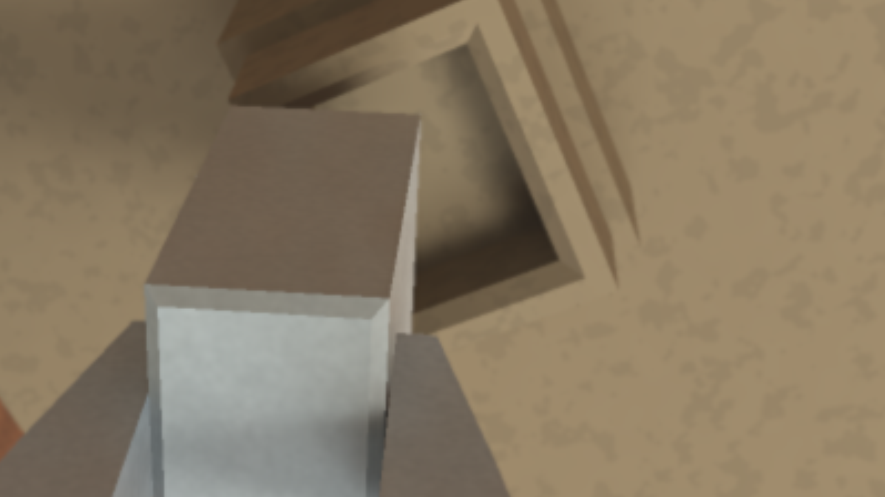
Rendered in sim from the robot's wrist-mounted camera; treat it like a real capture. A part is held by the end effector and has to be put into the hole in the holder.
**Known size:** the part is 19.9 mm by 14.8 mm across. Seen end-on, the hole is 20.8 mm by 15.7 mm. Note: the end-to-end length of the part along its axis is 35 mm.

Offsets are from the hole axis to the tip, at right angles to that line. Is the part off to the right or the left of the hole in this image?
The left
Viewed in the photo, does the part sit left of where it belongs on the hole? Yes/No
Yes
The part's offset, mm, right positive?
-7.9 mm
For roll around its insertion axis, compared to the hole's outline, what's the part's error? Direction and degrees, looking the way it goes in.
Clockwise 26°
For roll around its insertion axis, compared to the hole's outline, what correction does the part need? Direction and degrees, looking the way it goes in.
Counterclockwise 26°
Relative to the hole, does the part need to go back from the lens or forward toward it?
Forward toward the lens, 1.3 mm.
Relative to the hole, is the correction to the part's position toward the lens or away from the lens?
Toward the lens
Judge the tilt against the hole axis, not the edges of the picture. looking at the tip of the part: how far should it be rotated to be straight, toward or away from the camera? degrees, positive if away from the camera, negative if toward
-2°
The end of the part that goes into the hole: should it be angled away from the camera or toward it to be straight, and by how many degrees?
Toward the camera, 2°
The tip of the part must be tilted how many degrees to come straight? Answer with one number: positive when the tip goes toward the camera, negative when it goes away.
+2°
